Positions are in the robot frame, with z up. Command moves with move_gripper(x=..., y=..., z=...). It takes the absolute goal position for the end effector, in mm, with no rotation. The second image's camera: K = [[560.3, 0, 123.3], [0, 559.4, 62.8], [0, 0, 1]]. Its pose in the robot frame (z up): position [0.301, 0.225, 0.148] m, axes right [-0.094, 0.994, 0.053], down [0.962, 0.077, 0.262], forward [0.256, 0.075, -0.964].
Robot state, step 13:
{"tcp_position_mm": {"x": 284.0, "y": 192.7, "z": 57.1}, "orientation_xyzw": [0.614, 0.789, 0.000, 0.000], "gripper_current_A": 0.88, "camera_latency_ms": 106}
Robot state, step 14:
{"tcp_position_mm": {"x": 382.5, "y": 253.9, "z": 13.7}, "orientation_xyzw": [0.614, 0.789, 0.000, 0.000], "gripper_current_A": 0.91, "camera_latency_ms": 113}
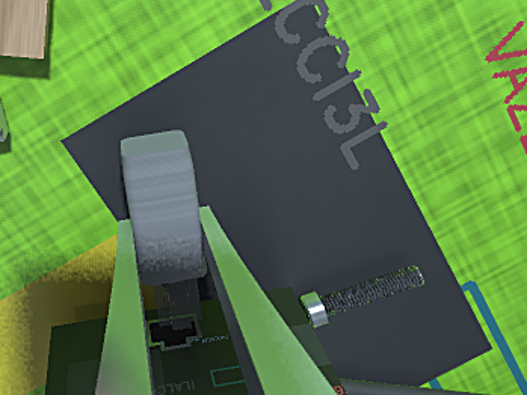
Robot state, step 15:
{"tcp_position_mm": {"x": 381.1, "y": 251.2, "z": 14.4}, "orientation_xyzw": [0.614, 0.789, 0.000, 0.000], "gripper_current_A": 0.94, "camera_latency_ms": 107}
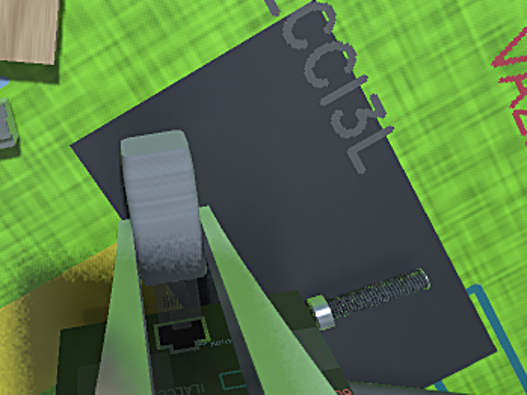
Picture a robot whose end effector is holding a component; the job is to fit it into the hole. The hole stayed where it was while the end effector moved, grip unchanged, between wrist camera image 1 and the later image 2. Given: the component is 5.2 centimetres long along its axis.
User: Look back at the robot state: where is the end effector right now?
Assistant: {"x": 381.1, "y": 251.2, "z": 14.4}
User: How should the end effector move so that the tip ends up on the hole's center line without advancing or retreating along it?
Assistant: move_gripper(x=381.2, y=250.9, z=16.0)
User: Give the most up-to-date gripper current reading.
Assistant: 0.94 A
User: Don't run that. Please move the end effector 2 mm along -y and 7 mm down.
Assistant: move_gripper(x=381.1, y=249.2, z=7.4)
